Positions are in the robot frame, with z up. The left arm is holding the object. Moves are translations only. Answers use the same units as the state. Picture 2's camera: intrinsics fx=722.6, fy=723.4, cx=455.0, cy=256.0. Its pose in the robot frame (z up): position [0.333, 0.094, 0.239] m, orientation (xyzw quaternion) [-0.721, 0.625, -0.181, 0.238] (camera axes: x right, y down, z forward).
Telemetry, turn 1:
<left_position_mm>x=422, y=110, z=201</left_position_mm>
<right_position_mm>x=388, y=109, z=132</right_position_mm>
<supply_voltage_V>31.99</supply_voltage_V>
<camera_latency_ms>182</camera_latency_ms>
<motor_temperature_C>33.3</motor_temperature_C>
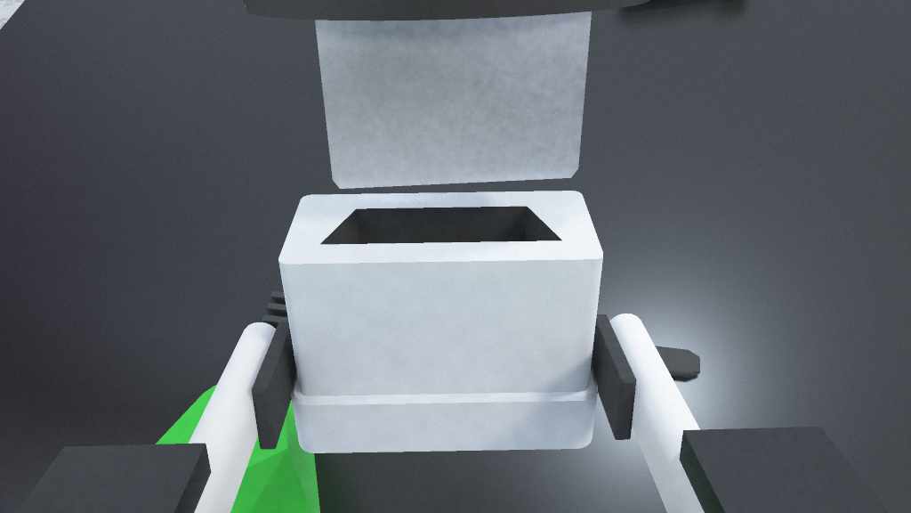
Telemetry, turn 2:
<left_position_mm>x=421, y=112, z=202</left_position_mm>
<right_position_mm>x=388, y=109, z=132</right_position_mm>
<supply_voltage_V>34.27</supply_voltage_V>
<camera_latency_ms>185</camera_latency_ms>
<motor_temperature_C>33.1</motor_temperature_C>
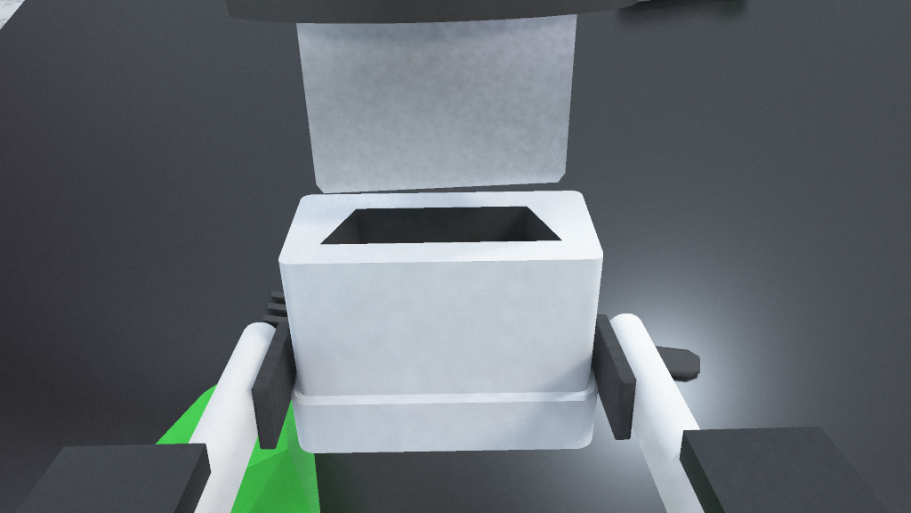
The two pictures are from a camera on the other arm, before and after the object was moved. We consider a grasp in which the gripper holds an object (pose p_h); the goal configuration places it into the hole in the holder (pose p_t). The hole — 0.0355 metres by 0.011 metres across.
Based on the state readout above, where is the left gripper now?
x=421, y=112, z=202
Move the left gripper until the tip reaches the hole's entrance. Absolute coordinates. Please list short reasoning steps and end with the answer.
Now at x=421, y=112, z=202
Move by x=-4, y=0, z=-8
x: 421 - 4 = 417
y: 112 + 0 = 112
z: 202 - 8 = 194
Answer: x=417, y=112, z=194
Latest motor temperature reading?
33.1 C
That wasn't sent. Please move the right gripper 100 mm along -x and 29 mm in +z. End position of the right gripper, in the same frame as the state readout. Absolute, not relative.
x=288, y=109, z=161
